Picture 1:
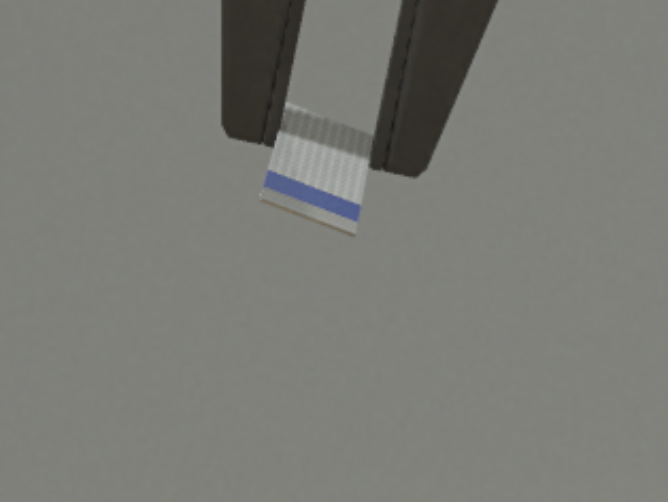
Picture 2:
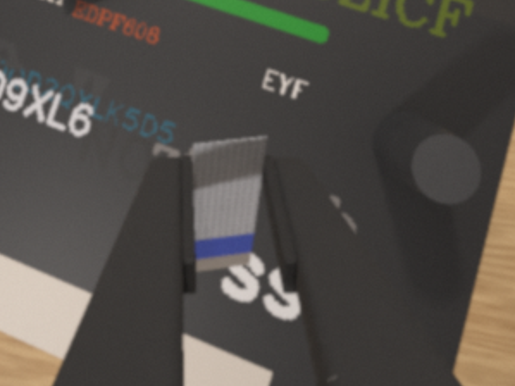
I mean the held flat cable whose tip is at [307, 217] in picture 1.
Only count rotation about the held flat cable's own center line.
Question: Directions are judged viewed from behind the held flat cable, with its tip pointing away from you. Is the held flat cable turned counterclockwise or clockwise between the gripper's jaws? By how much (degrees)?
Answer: 9 degrees counterclockwise
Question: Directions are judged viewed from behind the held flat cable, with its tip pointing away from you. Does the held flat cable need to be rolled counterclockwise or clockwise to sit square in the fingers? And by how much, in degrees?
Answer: 9 degrees clockwise
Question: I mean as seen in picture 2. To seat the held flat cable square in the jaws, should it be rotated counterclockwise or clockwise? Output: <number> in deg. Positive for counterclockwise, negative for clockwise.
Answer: -9
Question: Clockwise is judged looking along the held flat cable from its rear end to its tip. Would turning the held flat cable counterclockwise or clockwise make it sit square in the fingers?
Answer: clockwise
